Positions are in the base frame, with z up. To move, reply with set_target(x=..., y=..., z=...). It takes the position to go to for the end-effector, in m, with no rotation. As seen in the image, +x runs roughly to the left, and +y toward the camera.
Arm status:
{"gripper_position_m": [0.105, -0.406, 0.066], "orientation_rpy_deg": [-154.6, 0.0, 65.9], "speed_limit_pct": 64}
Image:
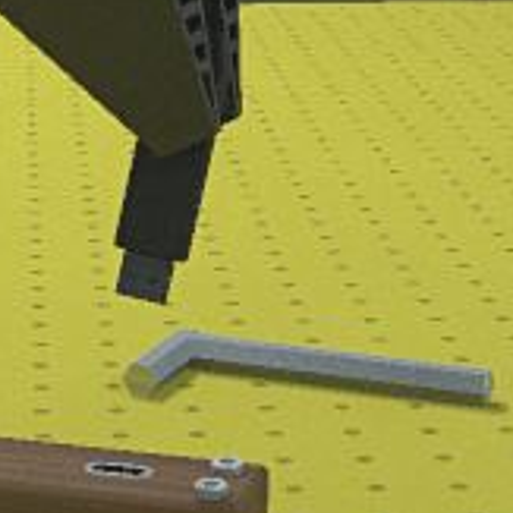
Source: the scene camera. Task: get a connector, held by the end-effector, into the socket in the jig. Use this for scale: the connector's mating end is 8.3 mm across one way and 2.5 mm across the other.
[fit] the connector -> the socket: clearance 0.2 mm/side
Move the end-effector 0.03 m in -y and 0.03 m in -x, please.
set_target(x=0.075, y=-0.436, z=0.066)
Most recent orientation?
[-154.6, 0.0, 65.9]
